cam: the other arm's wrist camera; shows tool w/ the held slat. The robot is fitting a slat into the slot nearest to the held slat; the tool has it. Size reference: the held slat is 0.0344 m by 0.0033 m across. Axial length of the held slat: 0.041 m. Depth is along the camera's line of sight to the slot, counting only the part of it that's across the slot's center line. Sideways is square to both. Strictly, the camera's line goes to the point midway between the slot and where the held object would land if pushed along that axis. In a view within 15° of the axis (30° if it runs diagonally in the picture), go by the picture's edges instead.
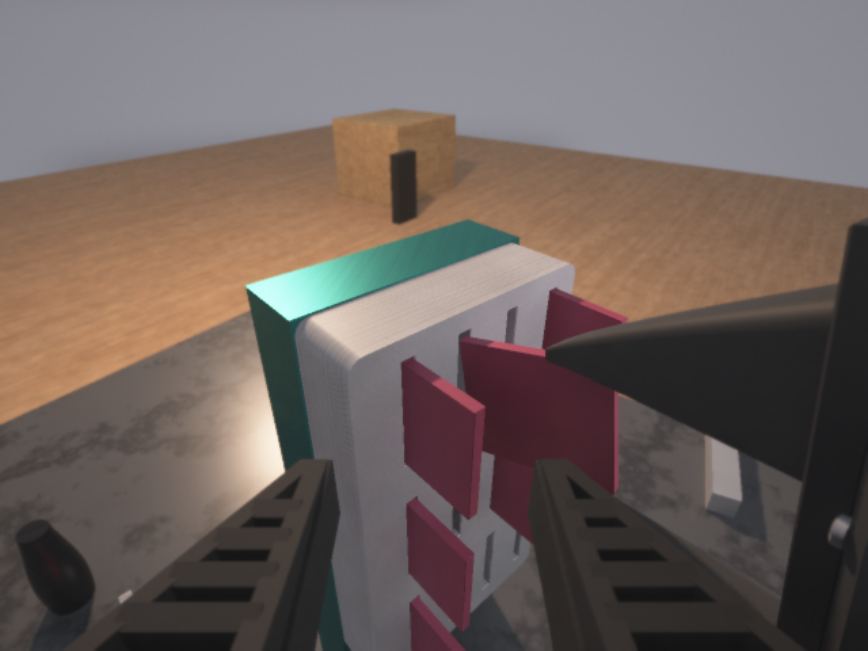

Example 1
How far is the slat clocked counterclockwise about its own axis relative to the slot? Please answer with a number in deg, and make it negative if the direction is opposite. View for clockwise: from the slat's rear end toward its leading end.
-1

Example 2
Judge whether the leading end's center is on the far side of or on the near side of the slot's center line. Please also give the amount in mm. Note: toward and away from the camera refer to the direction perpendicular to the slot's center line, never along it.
near side, 0.5 mm

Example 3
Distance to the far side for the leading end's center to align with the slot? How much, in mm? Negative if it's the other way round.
+0.5

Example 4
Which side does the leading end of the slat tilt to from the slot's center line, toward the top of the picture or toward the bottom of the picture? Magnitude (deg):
down, 16°

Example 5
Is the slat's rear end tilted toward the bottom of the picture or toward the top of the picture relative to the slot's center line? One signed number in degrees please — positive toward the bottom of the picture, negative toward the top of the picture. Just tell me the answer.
-16

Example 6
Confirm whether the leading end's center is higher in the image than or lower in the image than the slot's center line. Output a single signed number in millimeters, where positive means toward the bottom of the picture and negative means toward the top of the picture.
+1.3
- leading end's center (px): [469, 394]
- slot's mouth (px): [462, 384]
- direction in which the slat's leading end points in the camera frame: [-0.79, -0.13, 0.60]
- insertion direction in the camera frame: [-0.66, -0.38, 0.64]
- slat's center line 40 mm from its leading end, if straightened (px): [593, 477]
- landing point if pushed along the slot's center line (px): [459, 387]
